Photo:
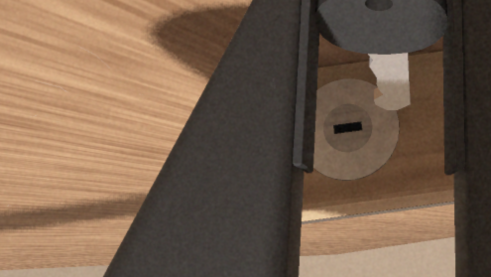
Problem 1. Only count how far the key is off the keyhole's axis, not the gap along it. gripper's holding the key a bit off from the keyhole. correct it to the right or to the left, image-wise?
to the left
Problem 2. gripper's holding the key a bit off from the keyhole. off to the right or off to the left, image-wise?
to the right
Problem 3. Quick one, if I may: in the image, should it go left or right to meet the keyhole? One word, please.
left
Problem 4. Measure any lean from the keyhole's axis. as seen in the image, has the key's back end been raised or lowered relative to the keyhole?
it's been raised.
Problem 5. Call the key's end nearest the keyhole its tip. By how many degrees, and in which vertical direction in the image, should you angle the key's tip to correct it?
7° up
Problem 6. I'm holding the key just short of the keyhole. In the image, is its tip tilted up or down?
Down
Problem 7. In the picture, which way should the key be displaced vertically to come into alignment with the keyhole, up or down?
Up
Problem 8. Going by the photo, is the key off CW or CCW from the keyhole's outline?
It's off 7° CW.
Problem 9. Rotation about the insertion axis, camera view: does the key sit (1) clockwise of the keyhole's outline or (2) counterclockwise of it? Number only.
1
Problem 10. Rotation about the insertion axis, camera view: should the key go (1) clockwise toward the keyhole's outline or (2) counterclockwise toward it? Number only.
2
